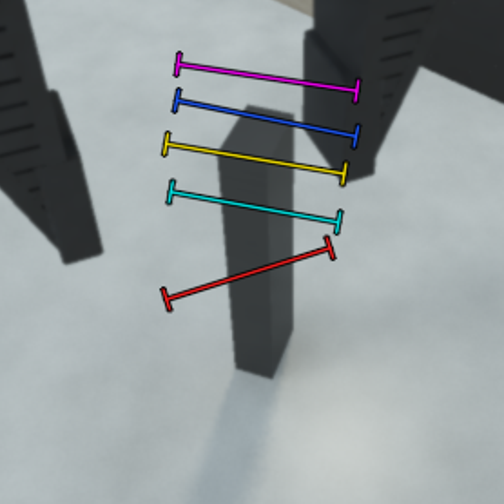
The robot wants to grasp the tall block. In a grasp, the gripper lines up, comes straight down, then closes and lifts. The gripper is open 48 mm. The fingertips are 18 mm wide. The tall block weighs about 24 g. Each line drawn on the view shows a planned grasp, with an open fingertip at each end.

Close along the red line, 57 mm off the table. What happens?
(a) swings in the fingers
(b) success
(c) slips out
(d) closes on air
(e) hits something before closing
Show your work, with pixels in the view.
Open fingertips: (166, 299) and (329, 248)
Way in: clear.
The fingers overlap it by 37 mm from their tips.
They meet a corner or a slope.
That's too steep for friction to hold.
Answer: c
